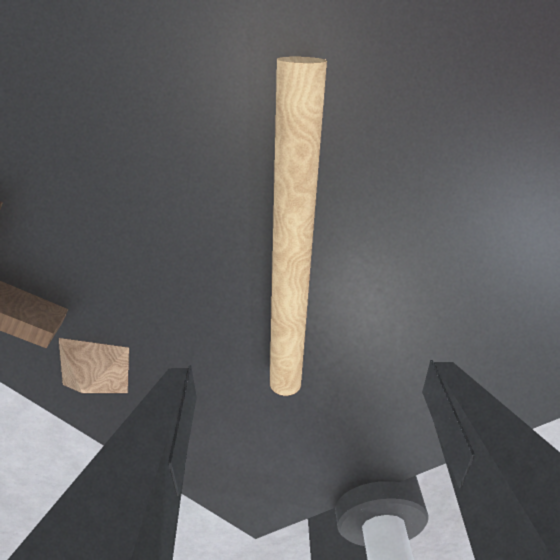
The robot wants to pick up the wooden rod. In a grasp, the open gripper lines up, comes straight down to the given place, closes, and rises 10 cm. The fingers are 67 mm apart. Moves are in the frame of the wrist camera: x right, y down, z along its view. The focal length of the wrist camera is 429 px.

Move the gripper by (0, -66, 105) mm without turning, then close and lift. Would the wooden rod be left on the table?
Yes.
